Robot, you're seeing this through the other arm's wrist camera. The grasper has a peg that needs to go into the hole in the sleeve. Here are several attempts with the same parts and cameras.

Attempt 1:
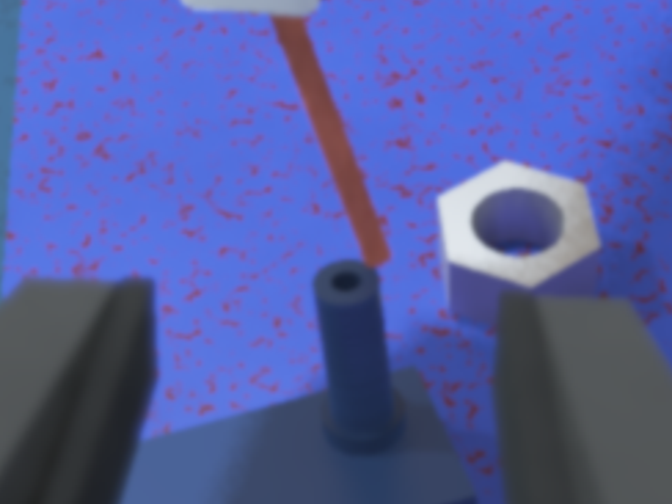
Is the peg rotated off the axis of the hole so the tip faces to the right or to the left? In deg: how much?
Right, 12°
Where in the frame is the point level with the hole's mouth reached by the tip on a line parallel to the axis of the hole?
[378, 262]
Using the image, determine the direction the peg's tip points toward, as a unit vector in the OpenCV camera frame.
[0.29, 0.76, 0.59]

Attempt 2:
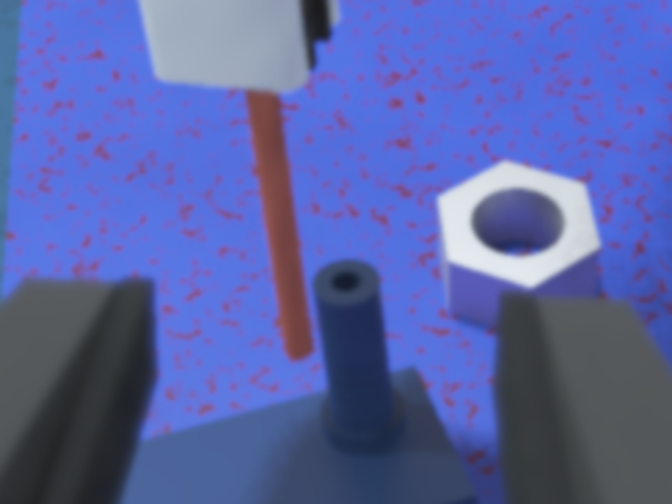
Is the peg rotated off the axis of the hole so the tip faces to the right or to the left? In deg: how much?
Left, 1°
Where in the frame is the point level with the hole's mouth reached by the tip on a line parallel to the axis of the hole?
[301, 363]
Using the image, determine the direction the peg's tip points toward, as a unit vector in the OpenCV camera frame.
[0.07, 0.77, 0.63]

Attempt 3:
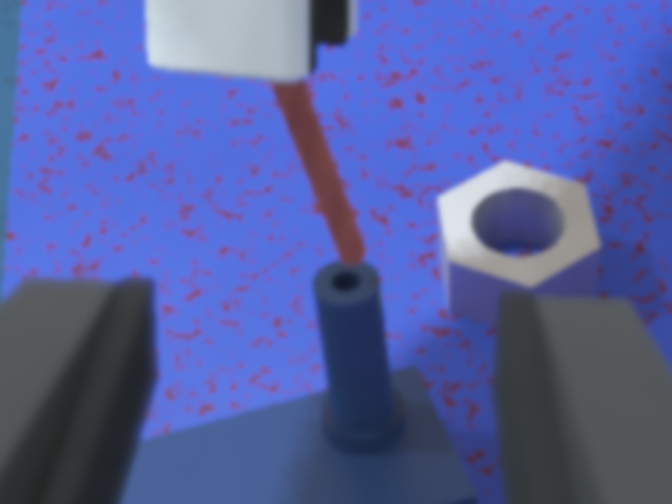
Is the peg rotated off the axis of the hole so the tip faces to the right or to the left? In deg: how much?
Right, 8°
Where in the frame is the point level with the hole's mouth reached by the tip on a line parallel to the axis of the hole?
[355, 278]
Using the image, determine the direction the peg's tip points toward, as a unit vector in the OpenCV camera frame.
[0.18, 0.50, 0.85]

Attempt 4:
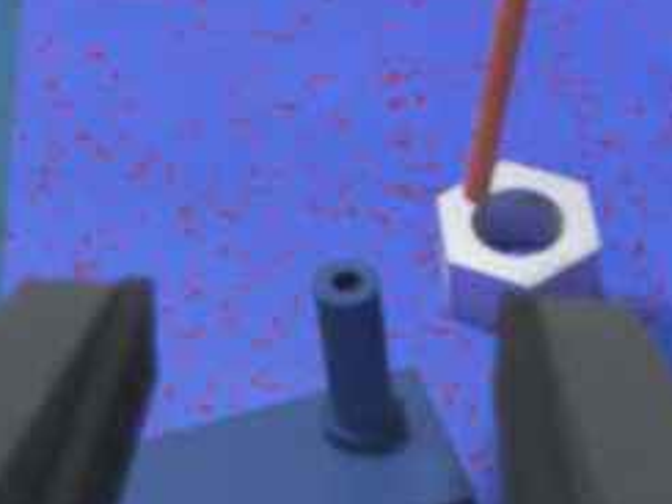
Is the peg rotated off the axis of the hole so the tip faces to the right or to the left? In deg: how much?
Left, 10°
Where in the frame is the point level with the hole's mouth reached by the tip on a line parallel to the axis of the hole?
[476, 199]
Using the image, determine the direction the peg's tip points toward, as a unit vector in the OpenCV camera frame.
[-0.10, 0.67, 0.74]

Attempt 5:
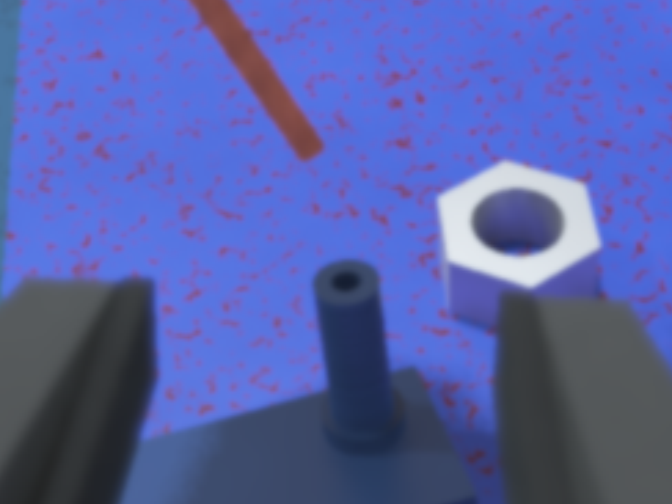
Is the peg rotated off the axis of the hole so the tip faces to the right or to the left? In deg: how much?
Right, 24°
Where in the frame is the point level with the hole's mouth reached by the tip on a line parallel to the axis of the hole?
[330, 282]
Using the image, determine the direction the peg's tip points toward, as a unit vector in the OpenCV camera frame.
[0.49, 0.70, 0.52]

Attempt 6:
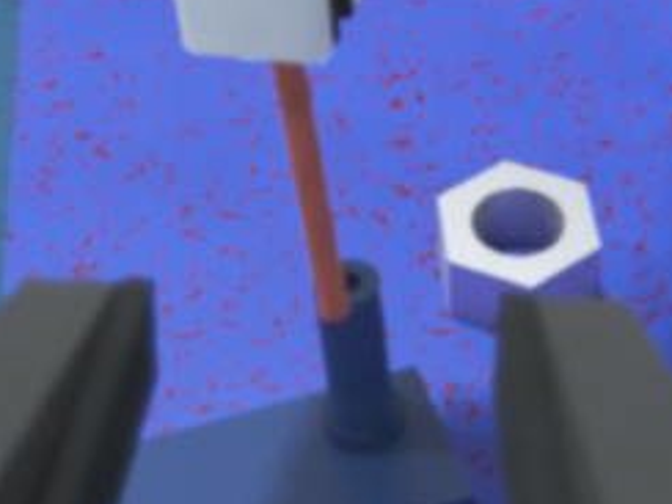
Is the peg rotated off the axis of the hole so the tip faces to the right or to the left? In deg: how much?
Right, 2°
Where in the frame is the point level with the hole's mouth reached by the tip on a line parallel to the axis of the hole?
[335, 318]
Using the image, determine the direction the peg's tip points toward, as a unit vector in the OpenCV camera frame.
[0.12, 0.75, 0.65]
